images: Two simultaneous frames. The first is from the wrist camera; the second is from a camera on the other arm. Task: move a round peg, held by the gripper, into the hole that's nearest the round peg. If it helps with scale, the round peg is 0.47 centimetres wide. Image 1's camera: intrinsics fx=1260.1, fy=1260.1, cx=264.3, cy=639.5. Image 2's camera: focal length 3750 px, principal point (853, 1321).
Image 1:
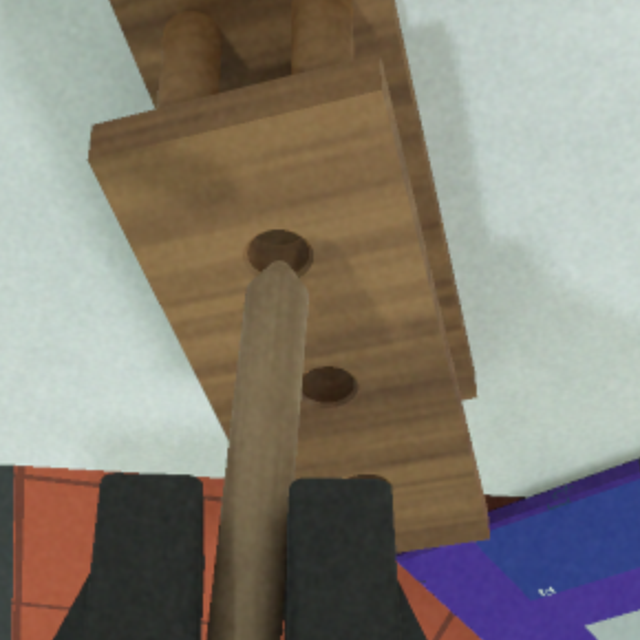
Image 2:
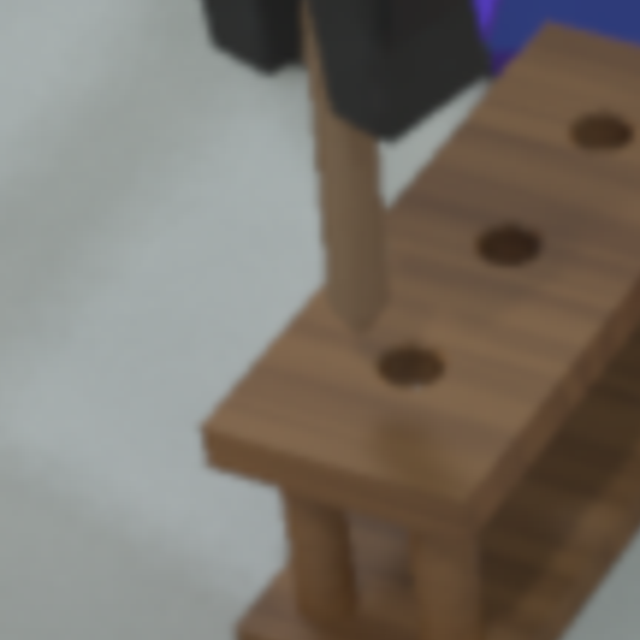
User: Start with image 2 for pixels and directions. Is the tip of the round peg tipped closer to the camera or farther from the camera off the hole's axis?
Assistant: farther

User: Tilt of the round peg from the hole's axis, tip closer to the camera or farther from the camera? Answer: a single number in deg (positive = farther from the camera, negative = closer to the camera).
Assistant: 3

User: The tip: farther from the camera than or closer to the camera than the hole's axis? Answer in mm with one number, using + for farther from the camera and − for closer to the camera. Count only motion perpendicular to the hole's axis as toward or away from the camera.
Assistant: -3.0

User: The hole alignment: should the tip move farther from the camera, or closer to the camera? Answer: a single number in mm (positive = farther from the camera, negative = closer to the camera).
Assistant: 3.0
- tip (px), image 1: (279, 268)
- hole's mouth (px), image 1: (278, 256)
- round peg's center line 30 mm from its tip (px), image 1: (246, 609)
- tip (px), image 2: (360, 327)
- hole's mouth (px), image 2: (411, 364)
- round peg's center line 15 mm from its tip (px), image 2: (347, 158)
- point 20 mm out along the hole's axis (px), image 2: (386, 137)
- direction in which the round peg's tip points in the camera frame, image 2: [-0.05, 0.58, 0.81]
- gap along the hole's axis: 6.0 mm
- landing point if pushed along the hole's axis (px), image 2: (368, 393)
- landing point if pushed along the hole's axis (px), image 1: (280, 212)
